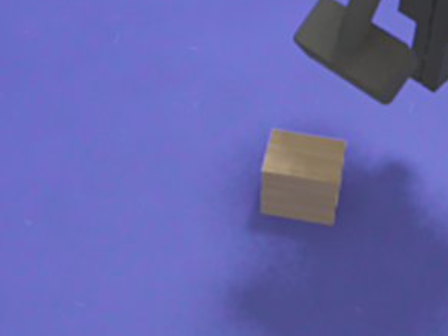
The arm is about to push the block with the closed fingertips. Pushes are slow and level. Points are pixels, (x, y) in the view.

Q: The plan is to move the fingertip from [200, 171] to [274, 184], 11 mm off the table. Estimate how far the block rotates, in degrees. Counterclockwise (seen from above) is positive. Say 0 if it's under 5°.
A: 0
